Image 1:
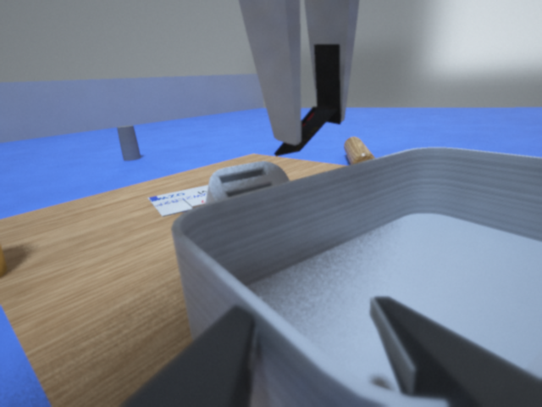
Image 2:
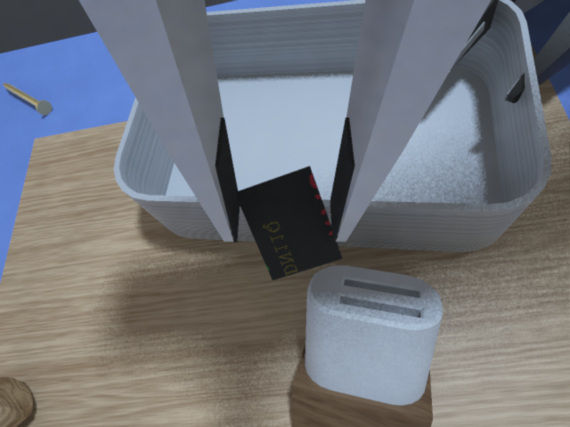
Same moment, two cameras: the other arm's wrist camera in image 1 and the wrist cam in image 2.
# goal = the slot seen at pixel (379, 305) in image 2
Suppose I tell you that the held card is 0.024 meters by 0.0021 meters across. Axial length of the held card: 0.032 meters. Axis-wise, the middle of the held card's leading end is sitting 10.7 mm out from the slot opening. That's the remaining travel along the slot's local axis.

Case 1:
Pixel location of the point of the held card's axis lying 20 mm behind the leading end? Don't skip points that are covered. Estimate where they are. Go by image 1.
[310, 125]
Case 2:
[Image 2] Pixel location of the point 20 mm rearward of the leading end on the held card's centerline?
[285, 214]
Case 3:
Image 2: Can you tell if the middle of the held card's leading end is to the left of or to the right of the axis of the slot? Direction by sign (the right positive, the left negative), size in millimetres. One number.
-24.3
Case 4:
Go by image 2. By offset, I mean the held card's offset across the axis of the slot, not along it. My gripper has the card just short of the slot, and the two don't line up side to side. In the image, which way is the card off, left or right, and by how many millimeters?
Left, 24.3 mm
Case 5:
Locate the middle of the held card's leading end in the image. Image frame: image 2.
[307, 268]
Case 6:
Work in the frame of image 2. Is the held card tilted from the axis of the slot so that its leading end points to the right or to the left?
Right
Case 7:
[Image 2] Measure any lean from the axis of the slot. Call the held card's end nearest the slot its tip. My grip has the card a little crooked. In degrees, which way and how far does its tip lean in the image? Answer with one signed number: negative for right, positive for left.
-21.0°
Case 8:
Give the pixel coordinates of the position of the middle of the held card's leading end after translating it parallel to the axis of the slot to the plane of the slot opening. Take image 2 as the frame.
[306, 294]
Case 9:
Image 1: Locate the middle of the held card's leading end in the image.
[287, 152]
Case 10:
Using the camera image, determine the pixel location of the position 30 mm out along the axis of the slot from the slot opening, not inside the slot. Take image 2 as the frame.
[390, 224]
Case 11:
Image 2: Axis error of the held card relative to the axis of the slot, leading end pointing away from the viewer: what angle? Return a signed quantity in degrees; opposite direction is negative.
-2.3
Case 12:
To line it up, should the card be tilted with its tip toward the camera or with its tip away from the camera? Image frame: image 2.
Tilt it 2.3° with its tip away from the camera.
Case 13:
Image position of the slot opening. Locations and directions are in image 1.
[243, 175]
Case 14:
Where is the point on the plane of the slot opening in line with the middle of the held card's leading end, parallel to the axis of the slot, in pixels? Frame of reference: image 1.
[281, 165]
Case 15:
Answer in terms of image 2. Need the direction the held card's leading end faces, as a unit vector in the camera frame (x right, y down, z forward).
[0.35, 0.88, 0.32]
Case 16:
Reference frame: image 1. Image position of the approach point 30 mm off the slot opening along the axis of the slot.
[256, 134]
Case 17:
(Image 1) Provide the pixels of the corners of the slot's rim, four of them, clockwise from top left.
[219, 176], [263, 168], [266, 173], [222, 182]
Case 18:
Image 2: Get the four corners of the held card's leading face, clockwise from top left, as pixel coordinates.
[272, 277], [341, 256], [342, 259], [272, 281]
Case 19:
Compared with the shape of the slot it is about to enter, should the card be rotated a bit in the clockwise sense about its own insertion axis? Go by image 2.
Yes
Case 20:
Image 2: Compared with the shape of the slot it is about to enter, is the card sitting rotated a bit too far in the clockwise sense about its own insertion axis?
No
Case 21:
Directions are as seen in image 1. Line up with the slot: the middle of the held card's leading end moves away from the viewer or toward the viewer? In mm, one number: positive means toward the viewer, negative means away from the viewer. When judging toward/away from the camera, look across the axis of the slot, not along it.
17.0
